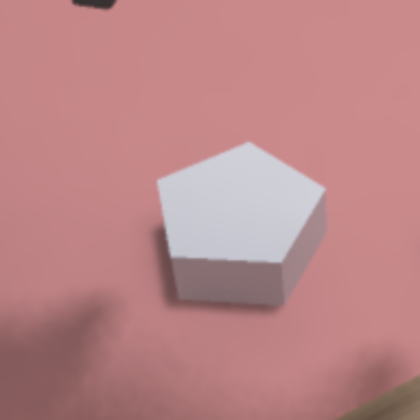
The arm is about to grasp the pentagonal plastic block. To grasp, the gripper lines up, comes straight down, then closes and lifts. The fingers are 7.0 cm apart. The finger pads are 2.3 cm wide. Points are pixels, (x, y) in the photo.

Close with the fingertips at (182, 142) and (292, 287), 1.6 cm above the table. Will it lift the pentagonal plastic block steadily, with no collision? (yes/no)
yes
